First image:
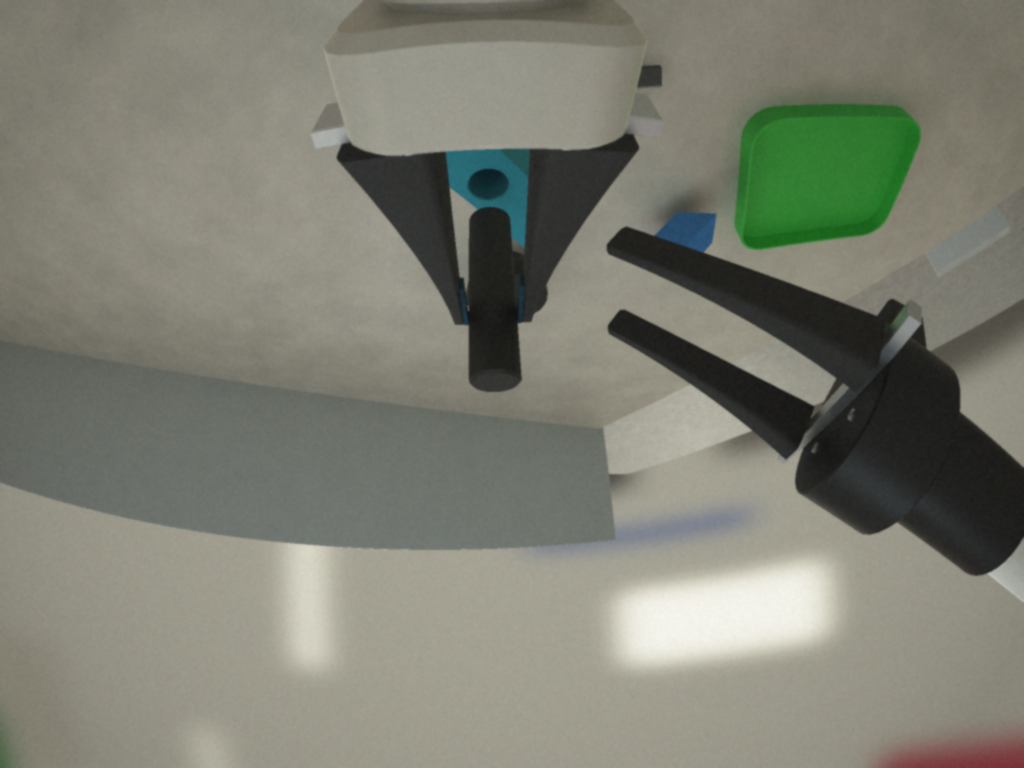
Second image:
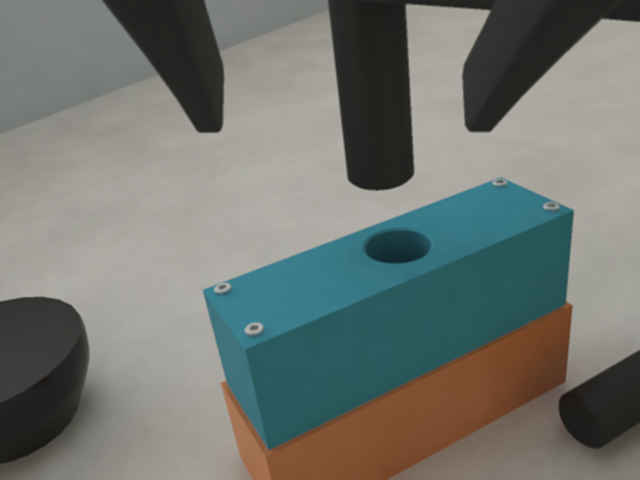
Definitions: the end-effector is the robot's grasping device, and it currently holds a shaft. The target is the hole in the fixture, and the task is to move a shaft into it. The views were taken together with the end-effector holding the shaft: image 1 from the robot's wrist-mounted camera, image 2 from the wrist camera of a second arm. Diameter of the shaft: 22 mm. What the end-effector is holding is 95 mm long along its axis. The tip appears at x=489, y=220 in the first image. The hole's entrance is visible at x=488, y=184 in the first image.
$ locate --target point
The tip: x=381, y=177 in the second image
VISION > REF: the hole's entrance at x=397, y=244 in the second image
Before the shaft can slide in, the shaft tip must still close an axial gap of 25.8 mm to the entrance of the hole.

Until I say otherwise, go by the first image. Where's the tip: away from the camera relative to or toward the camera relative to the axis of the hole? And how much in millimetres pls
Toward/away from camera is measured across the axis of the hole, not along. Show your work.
The first image: tip at x=489, y=220, hole at x=488, y=184
The second image: tip at x=381, y=177, hole at x=397, y=244
Let g be the gap along the axis, d the offset away from the first image's camera, and s the offset to the right in the first image
s ≈ 0.0 mm
In the first image it looks 19.2 mm out along the axis: 0.63 g + 0.78 d = 19.2
In the second image it looks 22.4 mm out along the axis: 0.86 g + 0.06 d - 0.51 s = 22.4
Solving: g = 25.8 mm, d = 3.8 mm
So: away, 3.8 mm
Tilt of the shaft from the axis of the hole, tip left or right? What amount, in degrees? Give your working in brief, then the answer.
Tip at x=489, y=220
50 mm back along its center line: x=492, y=294
If it were straight, that would be at x=492, y=294
The difference has a component of 0.0 px right
At about 2.16 px/mm, that's 0.0 / 2.16 = 0.0 mm
Its tail end leans asin(0.0 / 50) = 0° that way
So: 0 deg
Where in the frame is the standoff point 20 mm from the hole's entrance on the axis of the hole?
x=489, y=207
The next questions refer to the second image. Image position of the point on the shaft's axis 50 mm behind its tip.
x=368, y=20
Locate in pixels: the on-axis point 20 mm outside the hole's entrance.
x=394, y=193
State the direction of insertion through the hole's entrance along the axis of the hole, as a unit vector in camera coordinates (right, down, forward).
[0.12, 0.86, 0.50]
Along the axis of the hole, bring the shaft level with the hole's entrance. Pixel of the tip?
x=386, y=244
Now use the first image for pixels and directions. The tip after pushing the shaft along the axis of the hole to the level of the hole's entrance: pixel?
x=488, y=190
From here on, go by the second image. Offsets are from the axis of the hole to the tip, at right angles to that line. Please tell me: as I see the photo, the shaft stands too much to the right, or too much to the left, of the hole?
Too much to the left
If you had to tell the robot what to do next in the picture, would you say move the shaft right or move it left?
I'd say move it right.
